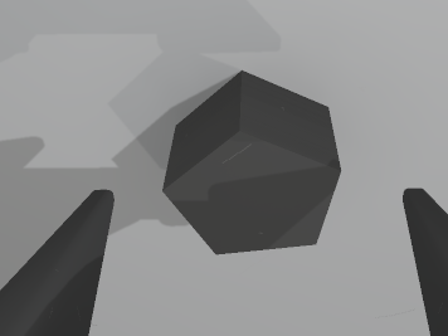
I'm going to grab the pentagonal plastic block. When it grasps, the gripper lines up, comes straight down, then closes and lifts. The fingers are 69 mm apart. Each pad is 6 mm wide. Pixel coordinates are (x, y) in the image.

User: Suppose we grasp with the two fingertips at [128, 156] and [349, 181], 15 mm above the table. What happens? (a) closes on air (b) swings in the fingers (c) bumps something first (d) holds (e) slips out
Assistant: d
